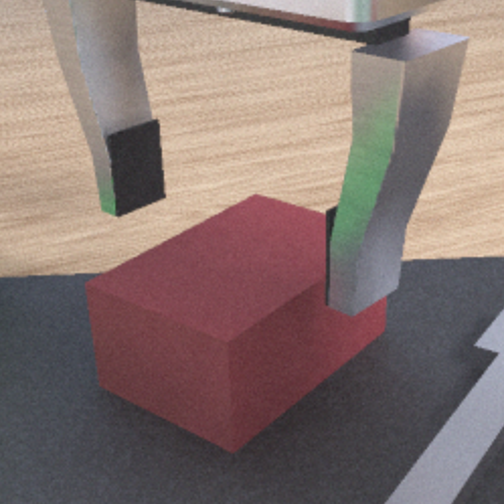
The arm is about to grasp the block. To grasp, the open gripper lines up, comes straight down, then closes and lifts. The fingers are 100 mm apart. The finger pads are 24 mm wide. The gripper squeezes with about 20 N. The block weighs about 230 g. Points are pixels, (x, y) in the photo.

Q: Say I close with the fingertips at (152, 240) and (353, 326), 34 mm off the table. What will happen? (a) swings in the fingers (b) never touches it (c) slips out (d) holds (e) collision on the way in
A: d
